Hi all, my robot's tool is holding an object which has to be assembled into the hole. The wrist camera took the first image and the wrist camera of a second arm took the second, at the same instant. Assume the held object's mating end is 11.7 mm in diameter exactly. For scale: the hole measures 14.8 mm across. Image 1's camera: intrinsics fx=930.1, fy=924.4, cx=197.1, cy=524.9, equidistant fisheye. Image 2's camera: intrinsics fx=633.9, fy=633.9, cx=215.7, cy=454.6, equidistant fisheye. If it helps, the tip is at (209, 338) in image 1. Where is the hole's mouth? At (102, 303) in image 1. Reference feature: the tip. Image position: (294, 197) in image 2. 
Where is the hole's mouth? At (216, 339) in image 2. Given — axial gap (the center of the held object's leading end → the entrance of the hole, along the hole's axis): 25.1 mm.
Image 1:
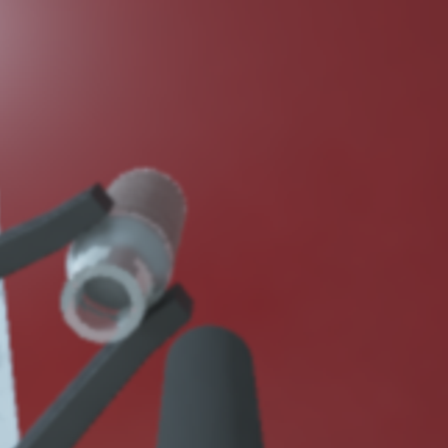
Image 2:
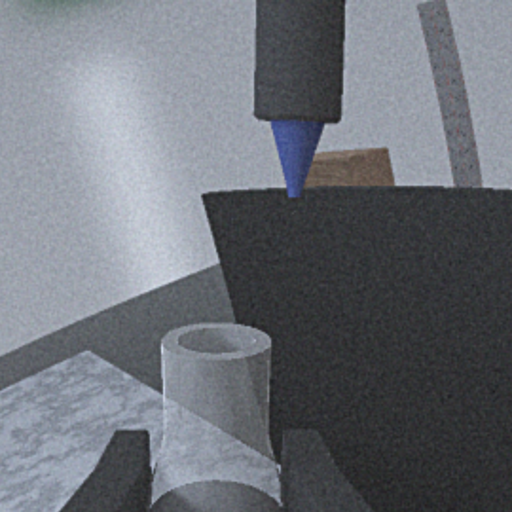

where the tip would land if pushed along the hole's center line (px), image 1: (212, 304)

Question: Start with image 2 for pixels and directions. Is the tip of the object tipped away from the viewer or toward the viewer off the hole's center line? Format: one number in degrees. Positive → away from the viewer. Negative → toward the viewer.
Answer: -1

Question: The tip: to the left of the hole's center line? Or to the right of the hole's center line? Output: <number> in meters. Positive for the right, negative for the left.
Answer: 0.0151

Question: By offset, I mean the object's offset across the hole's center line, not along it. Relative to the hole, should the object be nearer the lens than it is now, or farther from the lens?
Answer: Nearer

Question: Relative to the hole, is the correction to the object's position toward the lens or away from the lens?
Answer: Toward the lens
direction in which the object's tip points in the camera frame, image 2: [-0.02, 0.88, 0.48]
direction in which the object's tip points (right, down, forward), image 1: [0.01, -0.52, 0.85]
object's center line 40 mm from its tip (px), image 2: (300, 15)
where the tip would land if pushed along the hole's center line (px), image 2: (290, 307)

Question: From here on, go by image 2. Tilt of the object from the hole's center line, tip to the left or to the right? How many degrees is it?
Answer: left, 1°
